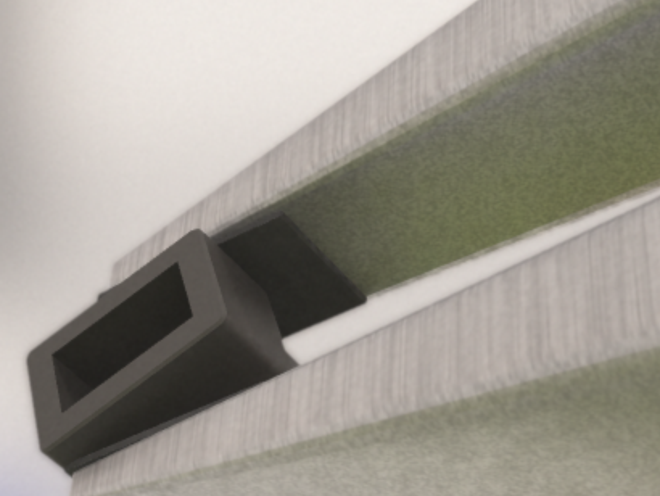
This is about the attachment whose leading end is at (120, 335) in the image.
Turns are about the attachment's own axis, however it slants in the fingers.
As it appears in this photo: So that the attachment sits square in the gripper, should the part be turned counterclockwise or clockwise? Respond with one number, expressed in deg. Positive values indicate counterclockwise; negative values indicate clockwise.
-19
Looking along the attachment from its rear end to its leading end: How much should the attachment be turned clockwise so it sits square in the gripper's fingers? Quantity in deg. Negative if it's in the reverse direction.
-19
